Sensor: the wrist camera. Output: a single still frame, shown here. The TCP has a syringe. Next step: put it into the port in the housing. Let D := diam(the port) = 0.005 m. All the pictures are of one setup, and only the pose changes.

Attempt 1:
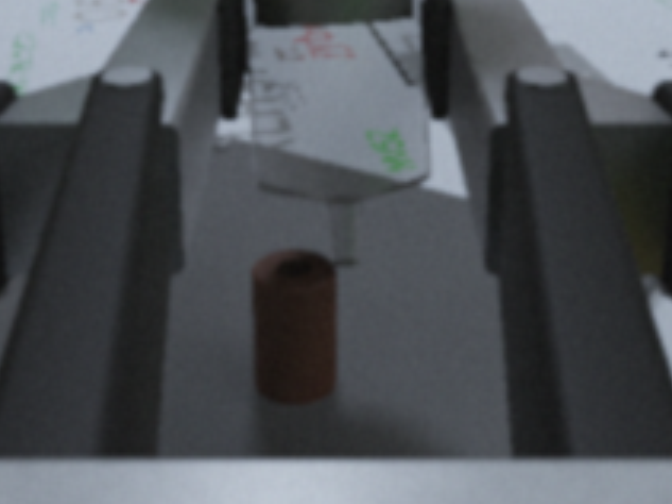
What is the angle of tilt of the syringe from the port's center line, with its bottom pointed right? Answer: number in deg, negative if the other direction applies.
3
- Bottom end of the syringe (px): [348, 263]
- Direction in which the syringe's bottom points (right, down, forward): [0.06, 1.00, 0.06]

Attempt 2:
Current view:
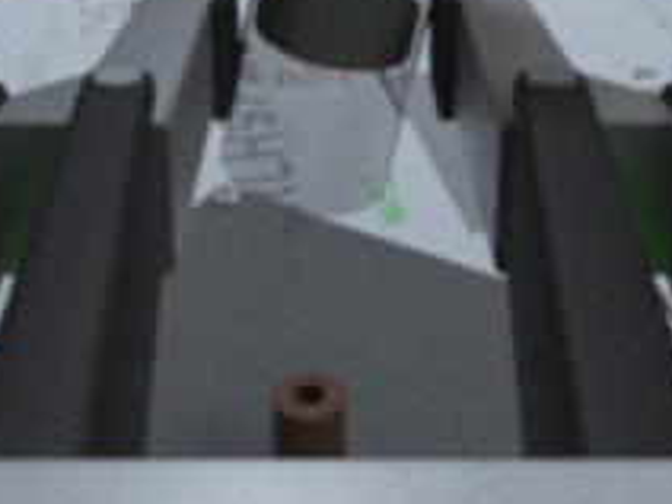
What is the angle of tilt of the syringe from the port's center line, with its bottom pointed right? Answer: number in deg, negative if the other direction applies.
-11
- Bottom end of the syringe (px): [289, 235]
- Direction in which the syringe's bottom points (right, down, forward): [-0.19, 0.89, 0.41]

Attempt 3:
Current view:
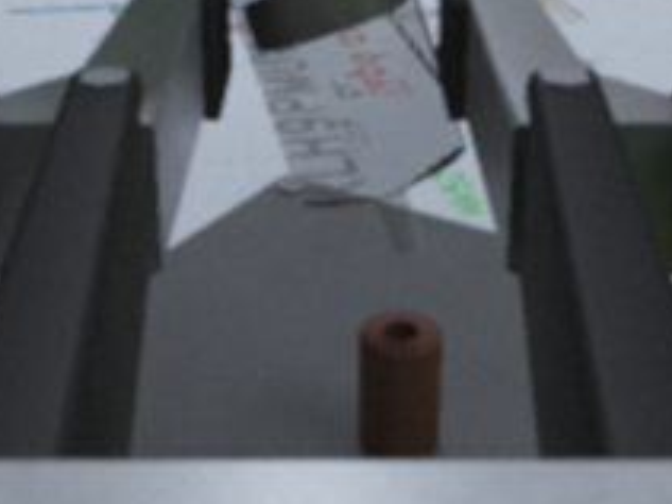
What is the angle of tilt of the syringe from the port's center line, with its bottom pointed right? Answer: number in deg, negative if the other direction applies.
19
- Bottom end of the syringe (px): [409, 249]
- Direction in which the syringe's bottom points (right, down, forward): [0.32, 0.94, 0.12]

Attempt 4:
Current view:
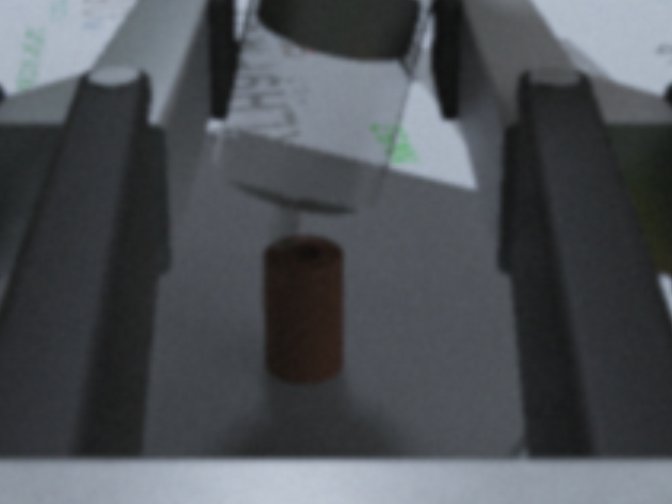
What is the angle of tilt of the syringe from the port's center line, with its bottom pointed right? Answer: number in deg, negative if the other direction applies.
-13
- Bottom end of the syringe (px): [280, 243]
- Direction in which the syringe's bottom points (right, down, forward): [-0.23, 0.92, 0.30]

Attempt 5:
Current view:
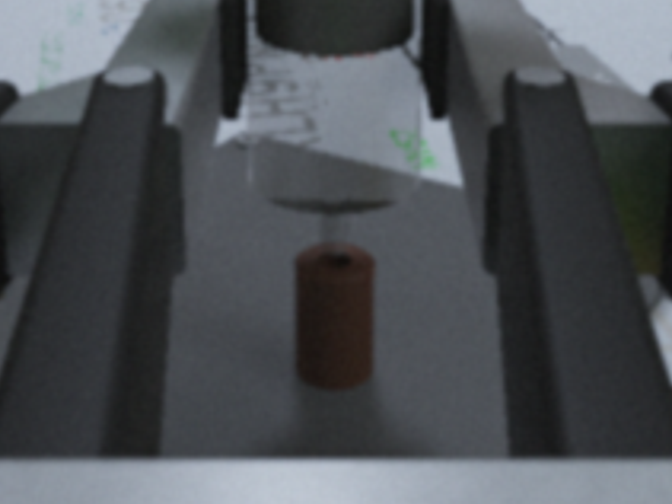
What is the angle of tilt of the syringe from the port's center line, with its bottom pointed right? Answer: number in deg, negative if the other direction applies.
0
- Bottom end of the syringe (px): [334, 249]
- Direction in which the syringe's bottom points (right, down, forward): [0.00, 0.95, 0.31]

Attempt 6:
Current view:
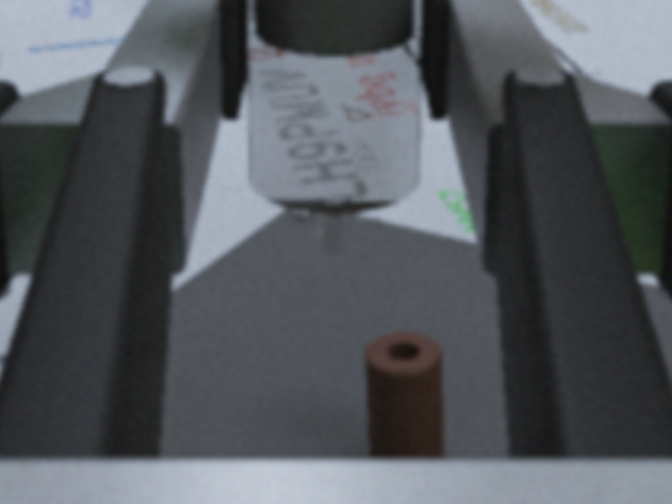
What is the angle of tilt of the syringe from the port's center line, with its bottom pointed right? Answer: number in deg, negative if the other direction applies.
-3
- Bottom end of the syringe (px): [334, 249]
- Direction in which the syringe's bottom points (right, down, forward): [0.00, 0.95, 0.31]

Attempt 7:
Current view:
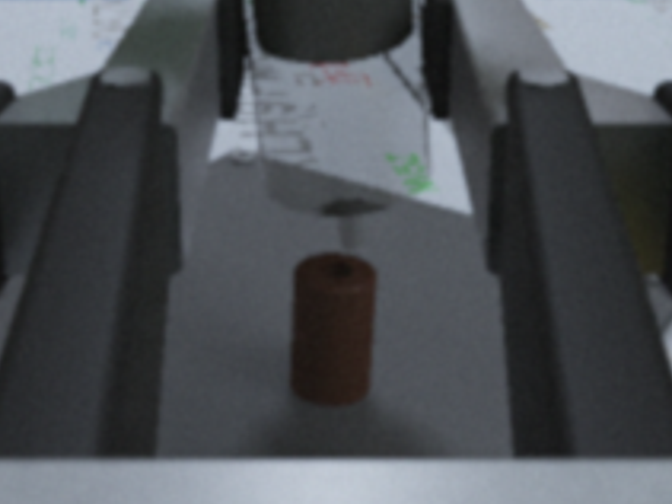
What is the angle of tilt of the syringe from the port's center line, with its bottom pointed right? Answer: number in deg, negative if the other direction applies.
7
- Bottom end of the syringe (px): [353, 243]
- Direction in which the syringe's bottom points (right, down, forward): [0.08, 0.93, 0.37]

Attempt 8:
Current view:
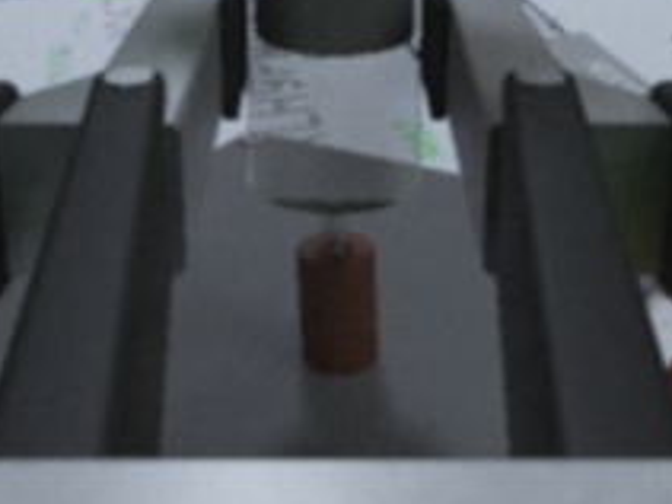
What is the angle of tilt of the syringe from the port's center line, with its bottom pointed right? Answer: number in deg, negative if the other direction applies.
-2
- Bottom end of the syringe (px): [334, 249]
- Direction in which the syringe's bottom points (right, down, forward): [0.00, 0.95, 0.31]
